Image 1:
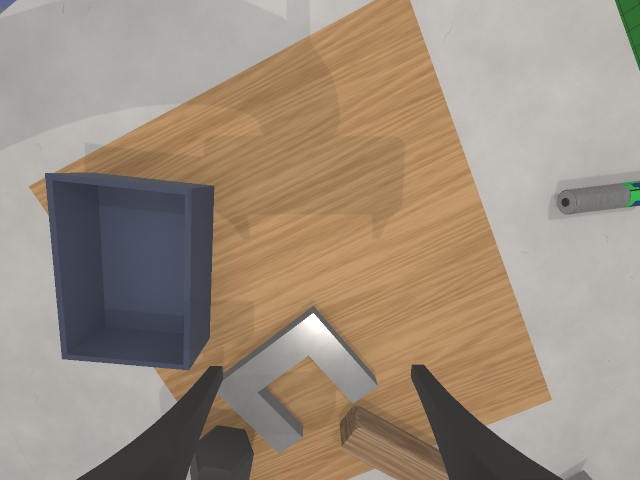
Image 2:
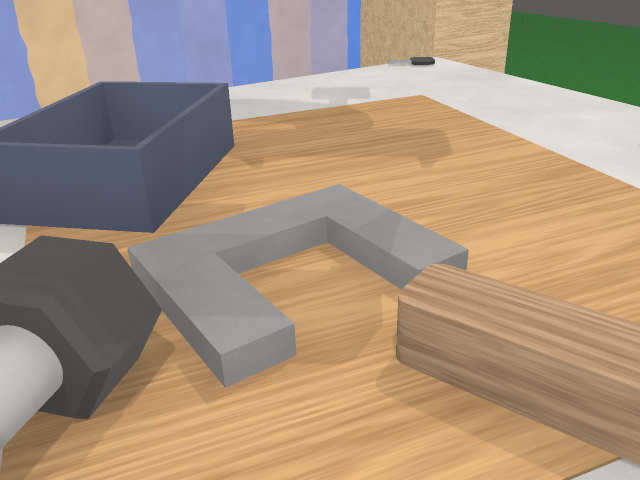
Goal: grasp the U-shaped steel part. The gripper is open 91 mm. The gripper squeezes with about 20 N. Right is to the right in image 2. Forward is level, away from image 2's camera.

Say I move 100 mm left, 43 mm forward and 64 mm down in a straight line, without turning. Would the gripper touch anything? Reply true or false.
false
